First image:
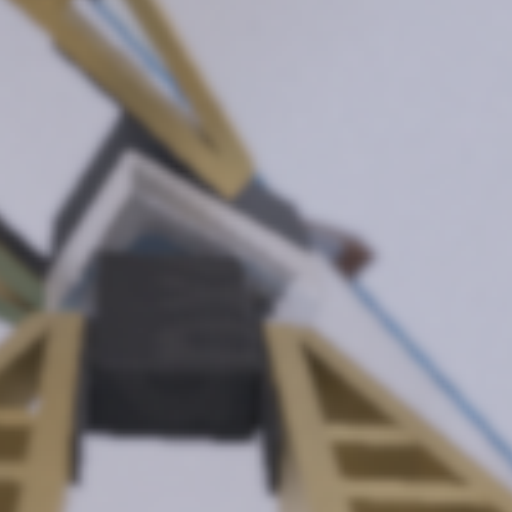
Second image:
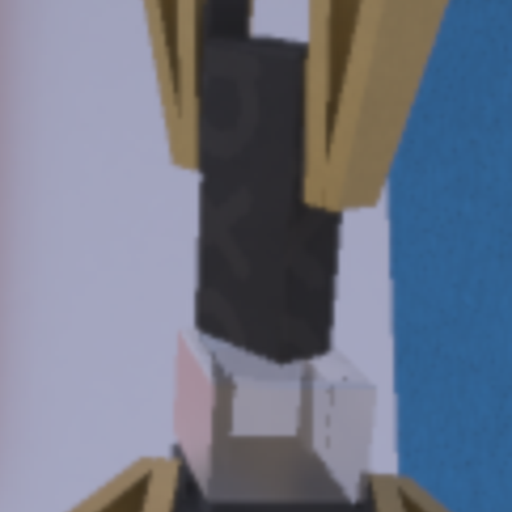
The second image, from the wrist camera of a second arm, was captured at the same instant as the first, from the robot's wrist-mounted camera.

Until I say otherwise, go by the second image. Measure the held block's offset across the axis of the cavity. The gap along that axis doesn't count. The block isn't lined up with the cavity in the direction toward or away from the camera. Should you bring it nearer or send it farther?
Farther
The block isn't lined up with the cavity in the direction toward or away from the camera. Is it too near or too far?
Too near
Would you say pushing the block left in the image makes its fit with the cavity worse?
Yes
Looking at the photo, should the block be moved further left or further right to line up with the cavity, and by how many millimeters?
Further right, 1.2 mm
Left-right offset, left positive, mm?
1.2 mm
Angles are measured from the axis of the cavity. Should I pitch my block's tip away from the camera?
No.
